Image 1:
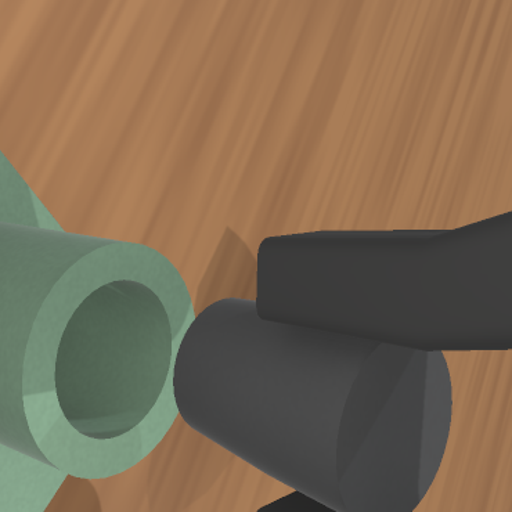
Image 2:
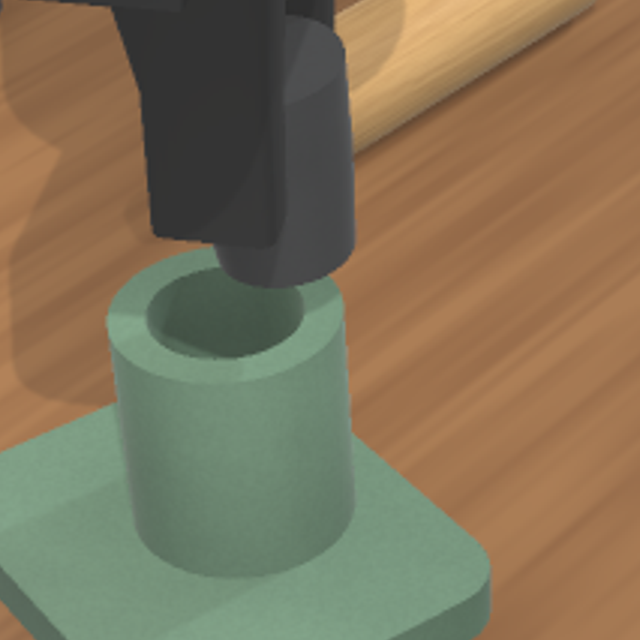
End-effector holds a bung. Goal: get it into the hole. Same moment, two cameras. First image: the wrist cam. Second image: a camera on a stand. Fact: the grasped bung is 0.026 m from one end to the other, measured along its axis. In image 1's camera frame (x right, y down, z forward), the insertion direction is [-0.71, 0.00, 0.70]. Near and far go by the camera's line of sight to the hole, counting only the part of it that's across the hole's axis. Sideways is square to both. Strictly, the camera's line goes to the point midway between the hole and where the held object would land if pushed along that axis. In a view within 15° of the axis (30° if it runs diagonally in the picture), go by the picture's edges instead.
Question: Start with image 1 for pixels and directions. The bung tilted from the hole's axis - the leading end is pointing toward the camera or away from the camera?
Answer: away

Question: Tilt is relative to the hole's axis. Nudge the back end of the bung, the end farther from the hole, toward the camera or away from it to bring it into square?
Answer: Away from it

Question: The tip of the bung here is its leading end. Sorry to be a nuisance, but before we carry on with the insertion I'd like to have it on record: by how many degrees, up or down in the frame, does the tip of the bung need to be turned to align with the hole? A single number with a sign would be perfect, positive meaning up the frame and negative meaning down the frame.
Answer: -3.6°

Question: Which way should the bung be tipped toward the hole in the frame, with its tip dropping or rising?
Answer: dropping

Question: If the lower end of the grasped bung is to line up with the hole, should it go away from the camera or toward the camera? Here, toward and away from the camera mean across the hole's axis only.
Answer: toward

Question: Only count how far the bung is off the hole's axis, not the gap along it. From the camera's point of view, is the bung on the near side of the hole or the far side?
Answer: The far side.

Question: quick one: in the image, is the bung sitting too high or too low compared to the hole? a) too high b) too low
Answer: a

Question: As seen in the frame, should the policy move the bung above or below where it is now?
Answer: Below
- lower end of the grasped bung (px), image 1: [223, 365]
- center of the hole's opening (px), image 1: [116, 358]
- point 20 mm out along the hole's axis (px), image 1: [234, 393]
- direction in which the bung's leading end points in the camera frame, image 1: [-0.67, -0.04, 0.74]
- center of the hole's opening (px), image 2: [225, 311]
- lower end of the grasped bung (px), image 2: [286, 245]
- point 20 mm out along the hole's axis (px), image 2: [211, 176]
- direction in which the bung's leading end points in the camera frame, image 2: [0.09, 0.75, 0.65]
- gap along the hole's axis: 10.7 mm
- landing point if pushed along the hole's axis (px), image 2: [291, 317]
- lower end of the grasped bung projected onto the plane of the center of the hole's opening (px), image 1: [164, 349]

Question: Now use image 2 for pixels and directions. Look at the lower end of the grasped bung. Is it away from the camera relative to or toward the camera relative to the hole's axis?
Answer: toward

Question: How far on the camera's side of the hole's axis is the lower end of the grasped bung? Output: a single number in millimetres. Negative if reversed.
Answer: 2.3
